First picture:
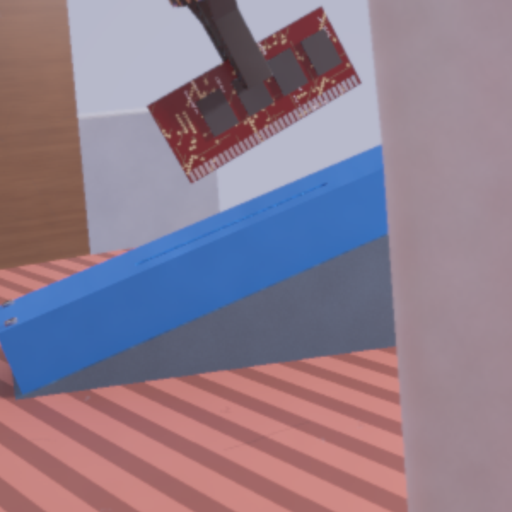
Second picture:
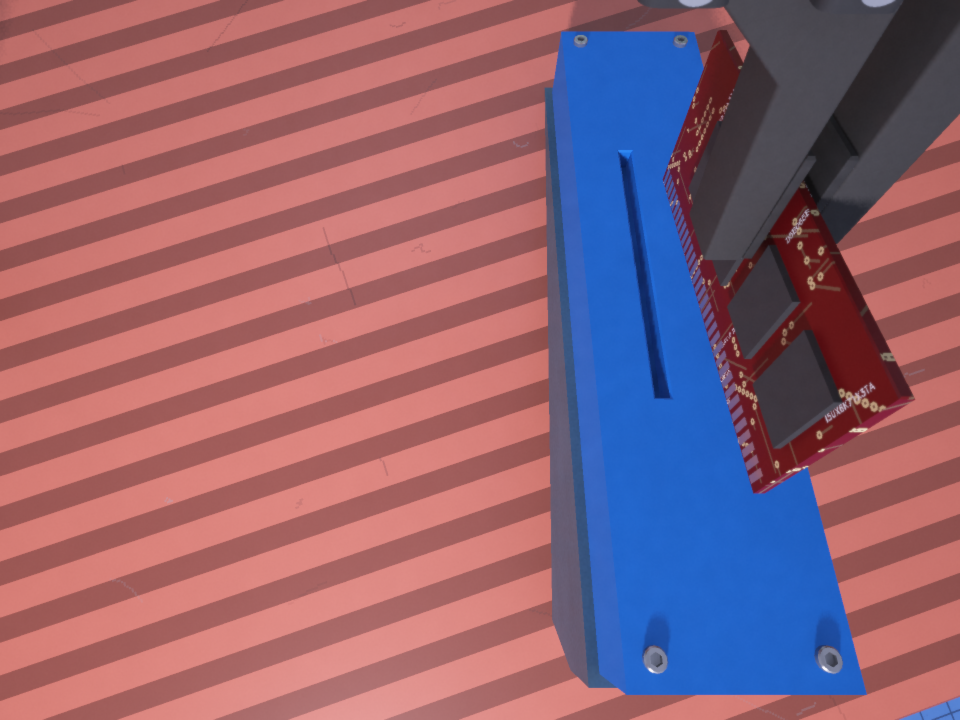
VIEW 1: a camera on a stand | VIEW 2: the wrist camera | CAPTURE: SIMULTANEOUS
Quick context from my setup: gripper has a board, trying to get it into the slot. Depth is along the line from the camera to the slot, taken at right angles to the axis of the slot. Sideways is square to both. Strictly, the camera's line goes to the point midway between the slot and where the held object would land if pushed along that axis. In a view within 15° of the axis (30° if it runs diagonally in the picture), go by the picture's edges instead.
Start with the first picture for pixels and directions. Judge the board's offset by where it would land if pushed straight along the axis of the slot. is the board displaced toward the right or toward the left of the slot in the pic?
toward the right
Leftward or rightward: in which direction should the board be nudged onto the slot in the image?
Leftward
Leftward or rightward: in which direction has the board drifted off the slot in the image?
Rightward
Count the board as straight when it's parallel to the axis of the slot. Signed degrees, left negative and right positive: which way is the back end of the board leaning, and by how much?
-8.0°
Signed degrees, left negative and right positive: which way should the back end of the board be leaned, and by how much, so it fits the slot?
+8.0°
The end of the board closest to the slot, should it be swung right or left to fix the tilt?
It should be swung left.
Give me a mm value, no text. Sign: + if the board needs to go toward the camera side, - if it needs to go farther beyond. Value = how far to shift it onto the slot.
6
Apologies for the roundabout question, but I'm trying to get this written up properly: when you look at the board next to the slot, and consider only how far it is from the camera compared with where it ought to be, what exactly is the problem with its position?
It's too far from the camera
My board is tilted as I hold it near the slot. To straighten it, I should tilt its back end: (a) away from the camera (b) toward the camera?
a
